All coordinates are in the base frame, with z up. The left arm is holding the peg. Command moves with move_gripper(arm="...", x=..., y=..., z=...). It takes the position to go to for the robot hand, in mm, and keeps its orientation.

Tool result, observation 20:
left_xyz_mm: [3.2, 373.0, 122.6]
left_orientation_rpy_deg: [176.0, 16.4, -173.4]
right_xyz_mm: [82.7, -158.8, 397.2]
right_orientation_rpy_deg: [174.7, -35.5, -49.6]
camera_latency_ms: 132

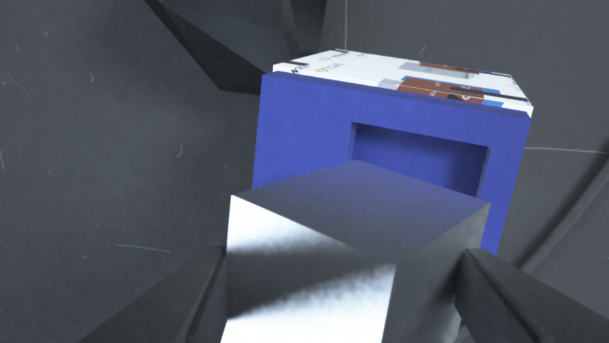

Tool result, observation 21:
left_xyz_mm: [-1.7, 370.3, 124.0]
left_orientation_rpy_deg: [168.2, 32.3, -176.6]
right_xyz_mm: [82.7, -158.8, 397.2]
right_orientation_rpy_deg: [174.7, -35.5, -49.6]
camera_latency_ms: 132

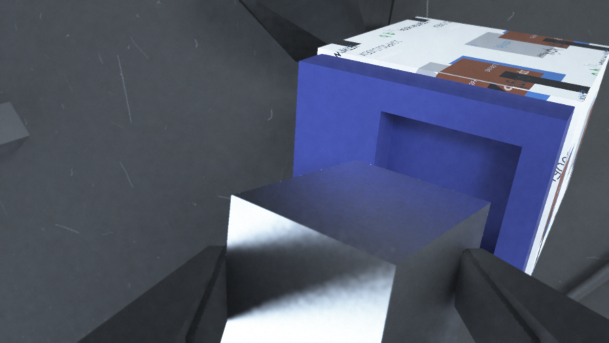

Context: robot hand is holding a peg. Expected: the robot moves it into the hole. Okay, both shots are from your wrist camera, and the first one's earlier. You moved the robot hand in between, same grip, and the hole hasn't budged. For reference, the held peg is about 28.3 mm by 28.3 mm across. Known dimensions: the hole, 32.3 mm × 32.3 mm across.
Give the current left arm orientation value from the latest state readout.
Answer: [168.2, 32.3, -176.6]
